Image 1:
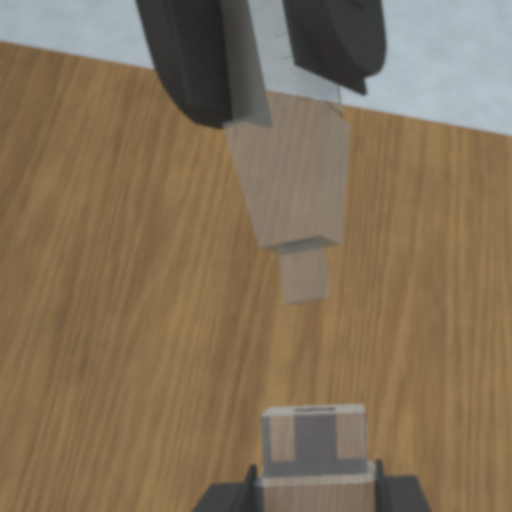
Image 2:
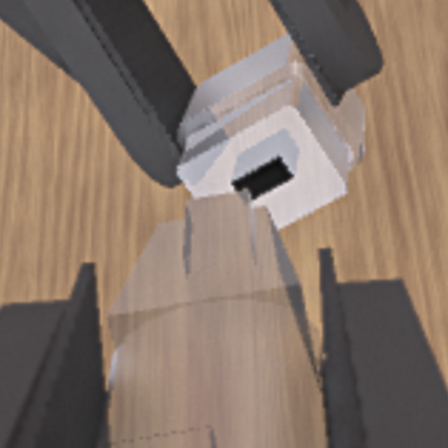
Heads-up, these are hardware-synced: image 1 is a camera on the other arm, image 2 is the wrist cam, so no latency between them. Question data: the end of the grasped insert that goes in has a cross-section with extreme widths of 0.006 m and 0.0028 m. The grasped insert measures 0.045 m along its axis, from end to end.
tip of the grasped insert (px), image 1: (306, 301)
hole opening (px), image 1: (315, 409)
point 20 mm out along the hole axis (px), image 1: (310, 277)
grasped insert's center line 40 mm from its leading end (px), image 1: (277, 23)
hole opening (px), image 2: (262, 180)
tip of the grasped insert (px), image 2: (220, 206)
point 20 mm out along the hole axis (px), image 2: (242, 267)
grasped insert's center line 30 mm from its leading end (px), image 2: (215, 393)
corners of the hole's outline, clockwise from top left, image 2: (230, 182), (279, 155), (294, 178), (245, 204)
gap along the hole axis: 16 mm
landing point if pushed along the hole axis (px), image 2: (239, 142)
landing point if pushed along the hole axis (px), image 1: (311, 413)

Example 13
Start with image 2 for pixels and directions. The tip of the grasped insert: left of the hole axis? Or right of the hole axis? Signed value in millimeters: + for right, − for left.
-3

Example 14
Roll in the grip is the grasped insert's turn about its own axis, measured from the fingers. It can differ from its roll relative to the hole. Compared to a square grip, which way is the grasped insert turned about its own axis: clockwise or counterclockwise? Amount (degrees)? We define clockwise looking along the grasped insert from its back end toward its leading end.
counterclockwise, 7°

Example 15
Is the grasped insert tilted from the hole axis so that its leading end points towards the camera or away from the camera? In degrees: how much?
towards, 1°

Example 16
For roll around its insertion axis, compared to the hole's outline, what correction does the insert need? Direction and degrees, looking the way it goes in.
Counterclockwise 23°

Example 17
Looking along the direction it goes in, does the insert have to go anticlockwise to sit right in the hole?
Yes

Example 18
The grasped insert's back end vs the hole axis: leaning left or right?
right

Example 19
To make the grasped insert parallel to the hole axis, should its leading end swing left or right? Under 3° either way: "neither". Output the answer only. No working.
right

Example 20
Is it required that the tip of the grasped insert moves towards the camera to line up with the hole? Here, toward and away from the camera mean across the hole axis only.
no

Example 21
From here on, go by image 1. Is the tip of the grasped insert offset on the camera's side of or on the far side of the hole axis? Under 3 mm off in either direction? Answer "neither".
camera's side

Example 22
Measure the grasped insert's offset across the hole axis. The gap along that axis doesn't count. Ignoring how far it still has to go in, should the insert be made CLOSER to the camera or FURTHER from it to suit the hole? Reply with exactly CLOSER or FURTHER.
FURTHER
